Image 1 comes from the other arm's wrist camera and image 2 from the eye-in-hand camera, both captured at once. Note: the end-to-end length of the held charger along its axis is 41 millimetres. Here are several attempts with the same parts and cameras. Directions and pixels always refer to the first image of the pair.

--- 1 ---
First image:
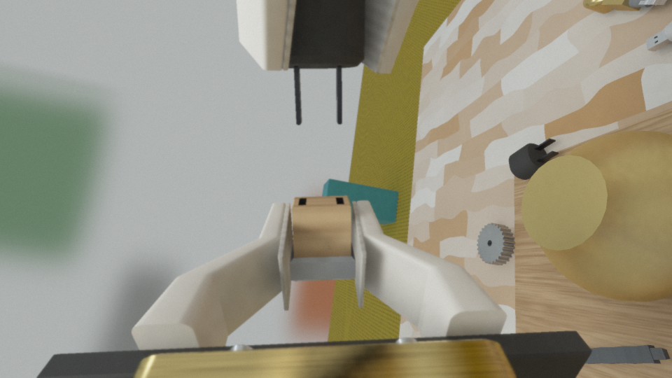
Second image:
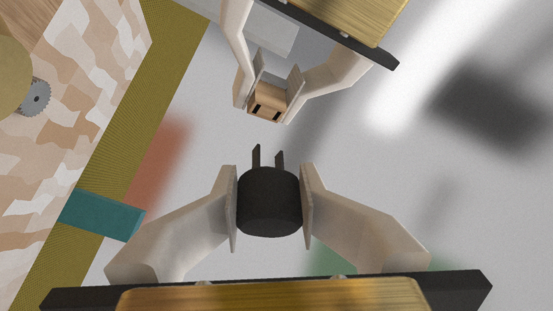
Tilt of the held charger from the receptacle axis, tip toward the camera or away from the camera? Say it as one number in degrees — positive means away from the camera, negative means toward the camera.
0
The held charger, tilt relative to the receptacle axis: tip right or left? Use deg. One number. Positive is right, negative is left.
0
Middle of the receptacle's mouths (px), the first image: [321, 201]

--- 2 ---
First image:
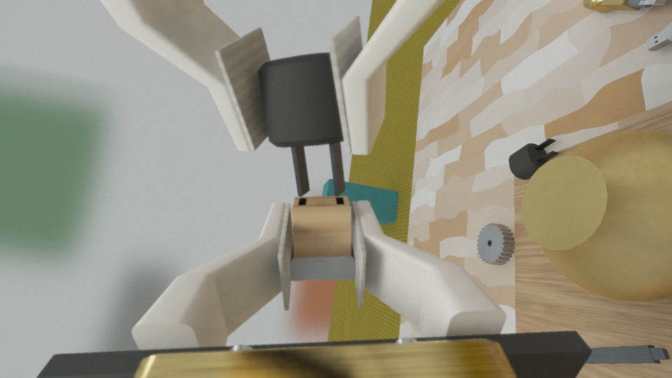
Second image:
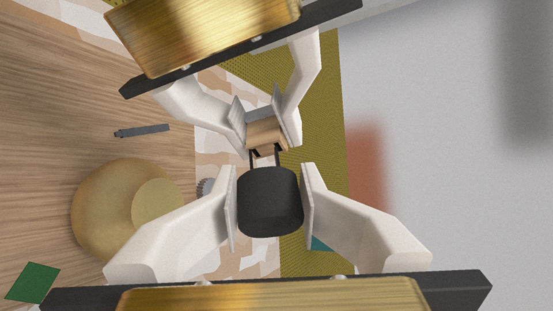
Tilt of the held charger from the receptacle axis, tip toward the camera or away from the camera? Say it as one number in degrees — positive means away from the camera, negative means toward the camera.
-2
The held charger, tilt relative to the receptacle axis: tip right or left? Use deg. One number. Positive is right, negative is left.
6
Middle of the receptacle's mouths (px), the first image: [321, 201]

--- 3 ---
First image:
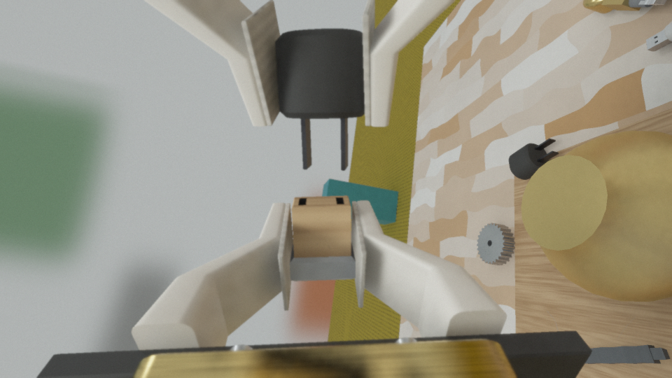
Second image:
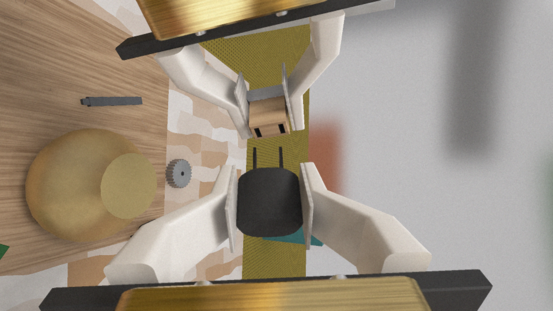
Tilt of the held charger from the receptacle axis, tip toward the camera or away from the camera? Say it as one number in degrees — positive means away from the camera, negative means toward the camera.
0
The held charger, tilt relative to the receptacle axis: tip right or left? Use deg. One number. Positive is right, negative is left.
0
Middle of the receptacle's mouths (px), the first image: [321, 201]

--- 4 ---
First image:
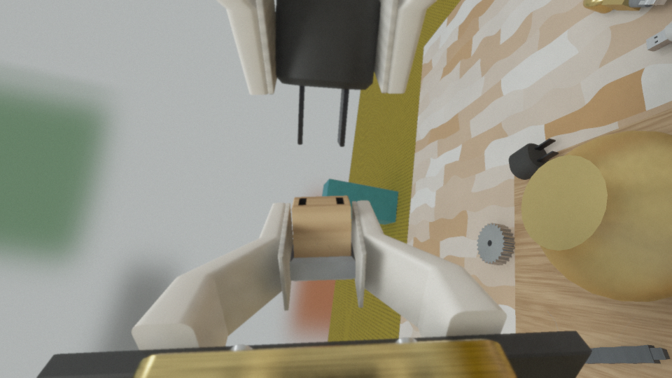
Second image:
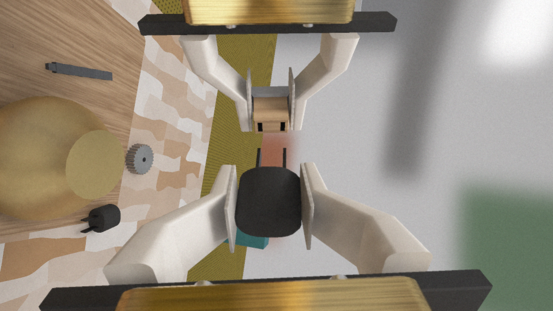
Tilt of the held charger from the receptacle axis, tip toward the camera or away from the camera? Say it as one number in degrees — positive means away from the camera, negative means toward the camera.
3
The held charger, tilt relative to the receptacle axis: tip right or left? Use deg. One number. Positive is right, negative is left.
-5
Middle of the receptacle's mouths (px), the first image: [321, 201]
